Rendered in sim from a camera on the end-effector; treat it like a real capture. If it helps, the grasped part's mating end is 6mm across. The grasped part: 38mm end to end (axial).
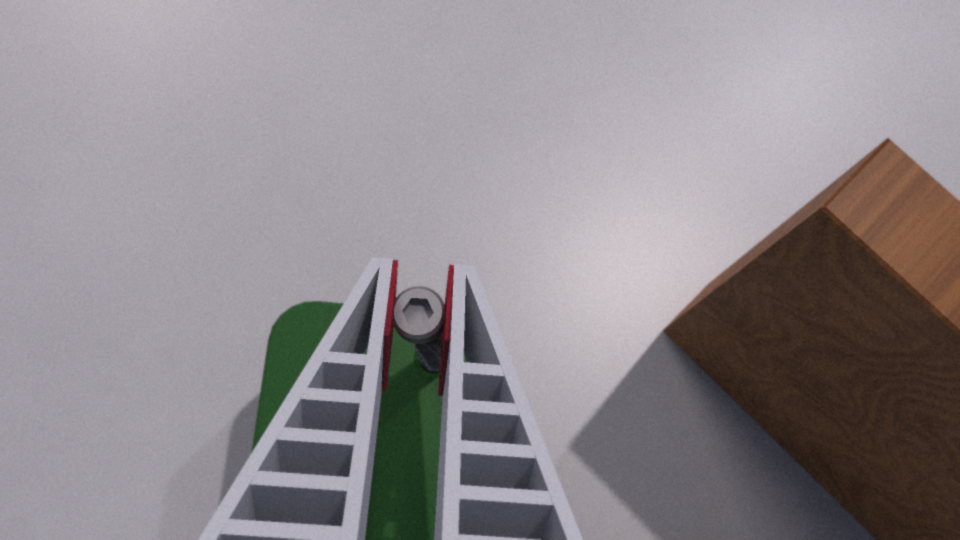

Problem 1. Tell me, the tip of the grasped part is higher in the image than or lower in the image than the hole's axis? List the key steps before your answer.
Bottom at (434, 357), hole at (434, 358)
Gap along the axis ≈ 4.1 mm
Pushed straight in, it lands at (433, 361)
Its miss has a component of 3.5 px toward the bottom of the picture
Scale that way ≈ 4.61 px/mm
Offset = 3.5 / 4.61 = 0.8 mm
Answer: Lower

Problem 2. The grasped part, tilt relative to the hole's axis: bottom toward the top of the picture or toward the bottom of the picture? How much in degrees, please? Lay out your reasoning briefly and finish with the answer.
Bottom at (434, 357)
30 mm back along its center line: (421, 322)
If it were straight, that would be at (440, 325)
The difference has a component of 2.5 px toward the top of the picture
At about 5.52 px/mm, that's 2.5 / 5.52 = 0.5 mm
Its top leans asin(0.5 / 30) = 1° that way, so its bottom points toward the bottom of the picture
Answer: 1° down

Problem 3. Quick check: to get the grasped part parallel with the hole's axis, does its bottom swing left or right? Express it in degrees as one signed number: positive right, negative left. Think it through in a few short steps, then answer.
Bottom at (434, 357)
30 mm back along its center line: (421, 322)
If it were straight, that would be at (440, 325)
The difference has a component of 19.1 px left
At about 5.66 px/mm, that's 19.1 / 5.66 = 3.4 mm
Its top leans asin(3.4 / 30) = 7° that way, so its bottom points right
Answer: -7
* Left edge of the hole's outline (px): (419, 358)
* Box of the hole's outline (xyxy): [419, 344, 448, 372]
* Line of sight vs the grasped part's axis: 13°
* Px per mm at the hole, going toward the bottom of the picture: 4.6
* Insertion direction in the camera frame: [-0.09, 0.29, 0.95]
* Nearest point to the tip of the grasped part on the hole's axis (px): (434, 354)
